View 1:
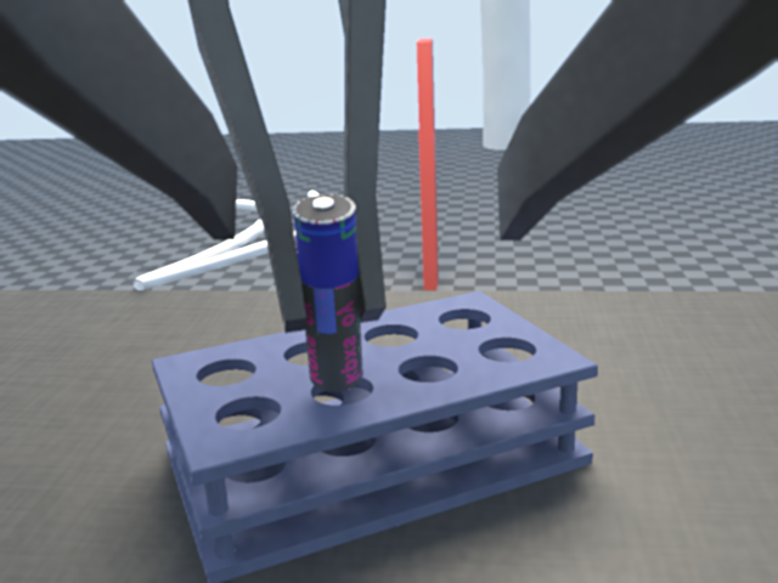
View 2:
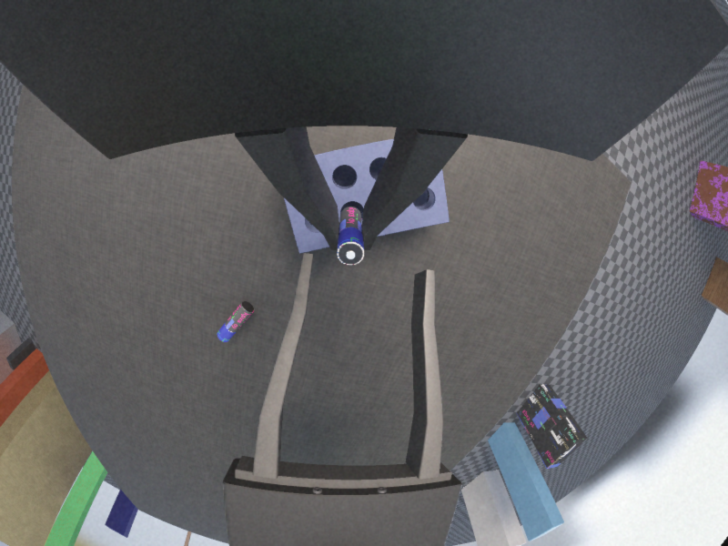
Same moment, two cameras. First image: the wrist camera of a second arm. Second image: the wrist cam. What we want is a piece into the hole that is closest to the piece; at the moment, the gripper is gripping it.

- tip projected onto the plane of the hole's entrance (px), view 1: x=337, y=392
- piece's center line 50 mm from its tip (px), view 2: x=350, y=254
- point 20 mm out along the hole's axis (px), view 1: x=337, y=321
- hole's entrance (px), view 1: x=342, y=389
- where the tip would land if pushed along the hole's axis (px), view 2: x=350, y=214
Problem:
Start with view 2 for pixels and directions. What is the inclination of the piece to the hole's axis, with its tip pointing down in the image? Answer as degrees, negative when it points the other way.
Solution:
-12.0
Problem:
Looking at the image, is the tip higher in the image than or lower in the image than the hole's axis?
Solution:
lower
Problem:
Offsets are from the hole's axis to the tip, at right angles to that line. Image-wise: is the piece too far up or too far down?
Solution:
Too far down
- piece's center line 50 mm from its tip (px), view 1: x=323, y=206
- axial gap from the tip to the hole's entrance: 5.0 mm
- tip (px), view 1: x=336, y=375
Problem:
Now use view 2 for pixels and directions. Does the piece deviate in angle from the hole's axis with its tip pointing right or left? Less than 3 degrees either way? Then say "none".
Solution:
none
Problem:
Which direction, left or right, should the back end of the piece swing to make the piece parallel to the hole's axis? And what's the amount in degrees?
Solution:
right, 1.2 degrees
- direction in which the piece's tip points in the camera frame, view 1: [0.02, 0.84, 0.55]
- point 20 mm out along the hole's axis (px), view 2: x=353, y=219
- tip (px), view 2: x=350, y=216
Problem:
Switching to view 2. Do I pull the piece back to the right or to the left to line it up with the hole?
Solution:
right
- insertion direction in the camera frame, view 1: [0.04, 0.93, 0.36]
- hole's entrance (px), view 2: x=352, y=213
